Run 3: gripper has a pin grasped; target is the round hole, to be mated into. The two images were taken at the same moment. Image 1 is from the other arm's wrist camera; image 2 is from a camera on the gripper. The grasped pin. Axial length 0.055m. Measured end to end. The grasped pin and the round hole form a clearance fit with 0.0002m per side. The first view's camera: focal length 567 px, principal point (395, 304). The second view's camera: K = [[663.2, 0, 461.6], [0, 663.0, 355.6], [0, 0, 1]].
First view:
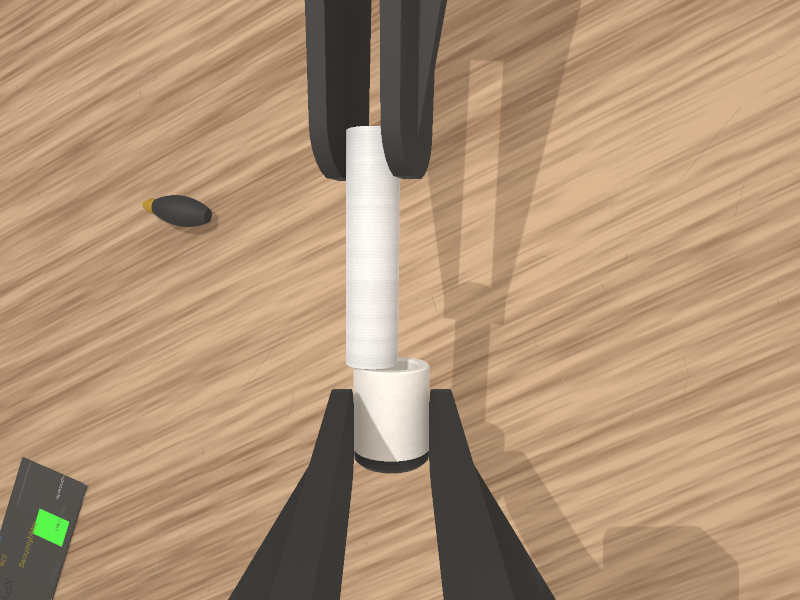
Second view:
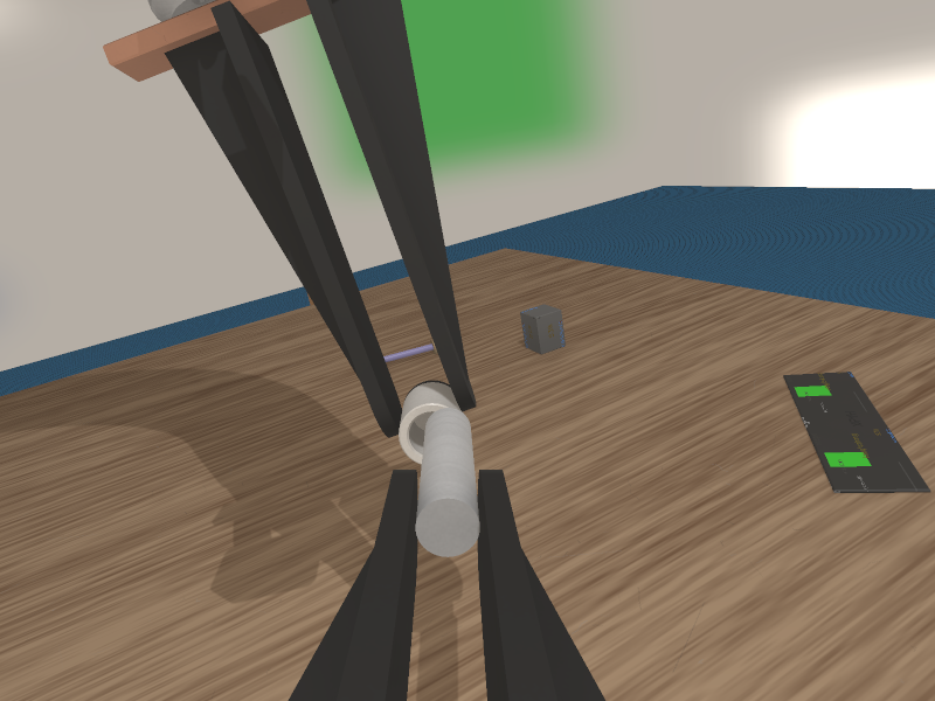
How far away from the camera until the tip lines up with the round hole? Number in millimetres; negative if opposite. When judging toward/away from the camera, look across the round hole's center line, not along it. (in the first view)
0.1
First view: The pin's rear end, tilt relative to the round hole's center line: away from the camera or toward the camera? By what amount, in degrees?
toward, 0.2 deg
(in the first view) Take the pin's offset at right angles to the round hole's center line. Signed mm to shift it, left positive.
-4.8 mm
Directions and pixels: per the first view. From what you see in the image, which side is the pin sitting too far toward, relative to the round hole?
The left
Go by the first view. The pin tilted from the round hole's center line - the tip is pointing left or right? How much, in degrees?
left, 0.7 deg
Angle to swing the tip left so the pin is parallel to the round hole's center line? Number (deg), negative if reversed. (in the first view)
-0.7
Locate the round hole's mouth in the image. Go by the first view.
(391, 364)
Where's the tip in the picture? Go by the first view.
(371, 363)
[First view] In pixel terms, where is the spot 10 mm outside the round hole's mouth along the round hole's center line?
(391, 323)
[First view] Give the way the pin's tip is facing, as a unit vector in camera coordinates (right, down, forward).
[-0.01, 0.99, 0.12]
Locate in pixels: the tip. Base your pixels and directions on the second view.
(448, 429)
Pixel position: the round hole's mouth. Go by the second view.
(432, 435)
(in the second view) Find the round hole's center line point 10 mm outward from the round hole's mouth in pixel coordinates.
(431, 449)
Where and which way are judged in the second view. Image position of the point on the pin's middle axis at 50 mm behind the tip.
(447, 515)
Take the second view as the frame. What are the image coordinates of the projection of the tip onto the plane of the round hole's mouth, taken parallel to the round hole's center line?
(448, 429)
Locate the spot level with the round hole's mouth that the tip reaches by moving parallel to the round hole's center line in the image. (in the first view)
(371, 364)
